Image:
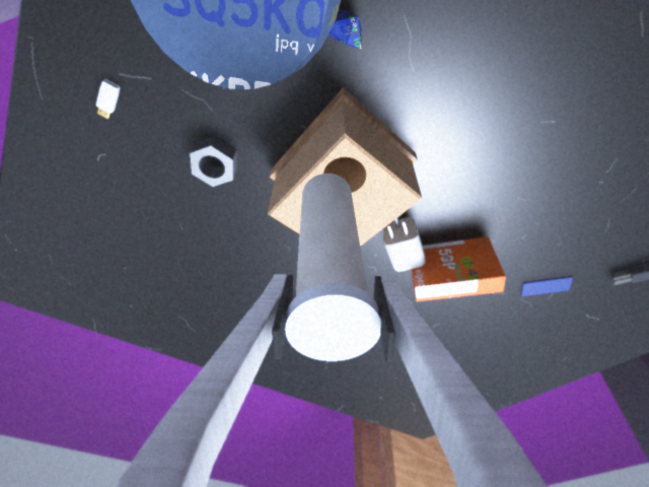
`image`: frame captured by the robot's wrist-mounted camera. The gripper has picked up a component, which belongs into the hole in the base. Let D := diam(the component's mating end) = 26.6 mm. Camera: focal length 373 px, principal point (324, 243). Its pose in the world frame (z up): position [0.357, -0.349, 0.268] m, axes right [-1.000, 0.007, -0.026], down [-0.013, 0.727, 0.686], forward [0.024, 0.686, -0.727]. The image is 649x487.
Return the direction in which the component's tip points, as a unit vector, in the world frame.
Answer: [0.05, 0.13, -0.99]
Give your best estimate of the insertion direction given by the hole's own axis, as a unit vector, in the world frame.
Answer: [0.00, 0.00, -1.00]
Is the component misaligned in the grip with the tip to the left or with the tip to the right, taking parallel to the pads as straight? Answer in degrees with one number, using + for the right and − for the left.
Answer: -3
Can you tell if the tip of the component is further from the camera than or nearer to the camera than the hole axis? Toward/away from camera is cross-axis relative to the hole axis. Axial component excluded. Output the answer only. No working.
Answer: Nearer
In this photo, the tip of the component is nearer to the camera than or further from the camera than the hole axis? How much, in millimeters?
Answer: 15.5 mm nearer
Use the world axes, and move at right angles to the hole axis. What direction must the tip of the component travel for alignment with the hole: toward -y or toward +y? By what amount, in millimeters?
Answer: 15.3 mm +y
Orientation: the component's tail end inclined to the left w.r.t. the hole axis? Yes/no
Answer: No
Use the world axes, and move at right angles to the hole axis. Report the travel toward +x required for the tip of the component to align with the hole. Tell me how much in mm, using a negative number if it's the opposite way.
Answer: -10.6
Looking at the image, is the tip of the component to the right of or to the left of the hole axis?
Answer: Left
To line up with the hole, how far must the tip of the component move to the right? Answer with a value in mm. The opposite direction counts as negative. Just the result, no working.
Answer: 10.4
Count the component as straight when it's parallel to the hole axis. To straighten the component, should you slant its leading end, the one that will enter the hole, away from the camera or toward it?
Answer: toward
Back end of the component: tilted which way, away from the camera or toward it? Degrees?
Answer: Toward the camera, 8°
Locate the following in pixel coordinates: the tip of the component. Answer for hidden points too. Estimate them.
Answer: (326, 195)
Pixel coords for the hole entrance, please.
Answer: (344, 176)
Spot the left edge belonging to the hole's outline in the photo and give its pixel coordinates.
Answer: (322, 176)
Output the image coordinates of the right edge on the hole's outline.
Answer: (366, 176)
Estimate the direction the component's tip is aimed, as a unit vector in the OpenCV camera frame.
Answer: [-0.02, -0.58, 0.81]
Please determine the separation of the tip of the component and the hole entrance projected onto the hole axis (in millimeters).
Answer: 42.2
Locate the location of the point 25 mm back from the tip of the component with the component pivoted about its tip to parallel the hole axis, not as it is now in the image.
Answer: (325, 225)
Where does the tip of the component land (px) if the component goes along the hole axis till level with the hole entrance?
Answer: (328, 154)
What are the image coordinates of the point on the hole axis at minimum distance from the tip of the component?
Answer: (345, 217)
